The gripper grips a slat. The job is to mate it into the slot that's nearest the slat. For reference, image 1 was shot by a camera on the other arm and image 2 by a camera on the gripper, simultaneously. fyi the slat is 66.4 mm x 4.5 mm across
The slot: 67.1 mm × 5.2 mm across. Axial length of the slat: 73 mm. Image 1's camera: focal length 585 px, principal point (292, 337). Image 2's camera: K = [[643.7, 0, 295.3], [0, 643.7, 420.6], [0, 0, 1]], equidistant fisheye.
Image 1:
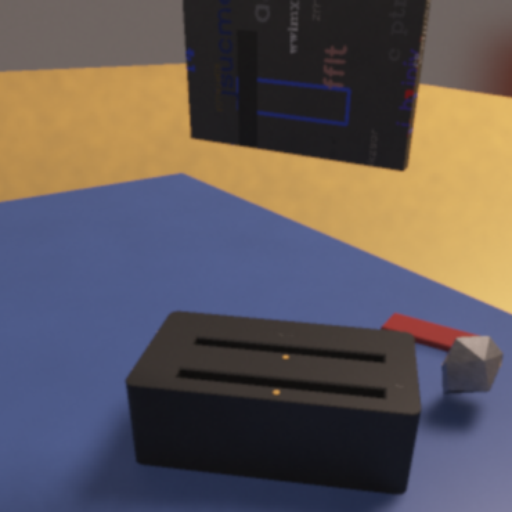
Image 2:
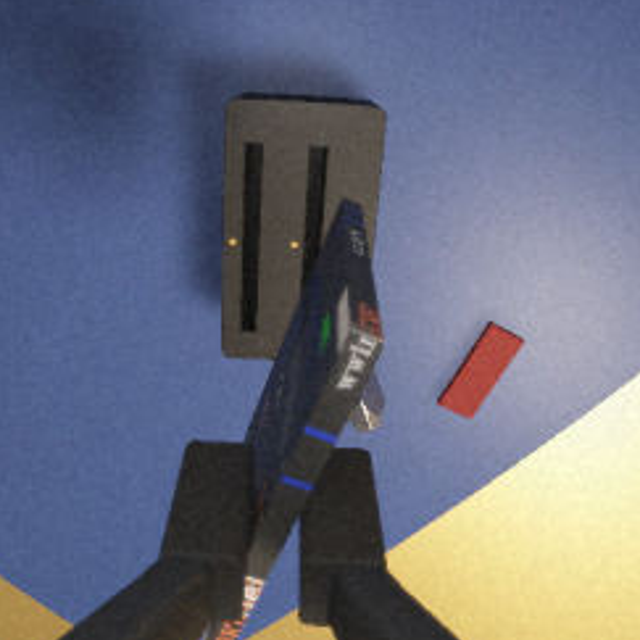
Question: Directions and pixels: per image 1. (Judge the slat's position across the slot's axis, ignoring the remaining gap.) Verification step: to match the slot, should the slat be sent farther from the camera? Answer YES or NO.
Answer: YES
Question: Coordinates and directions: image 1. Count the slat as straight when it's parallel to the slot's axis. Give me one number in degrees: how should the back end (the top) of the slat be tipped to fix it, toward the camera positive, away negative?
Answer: -2°
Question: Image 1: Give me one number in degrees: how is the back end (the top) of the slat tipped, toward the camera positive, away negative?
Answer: +2°
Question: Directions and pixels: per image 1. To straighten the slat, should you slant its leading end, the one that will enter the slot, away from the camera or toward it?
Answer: toward
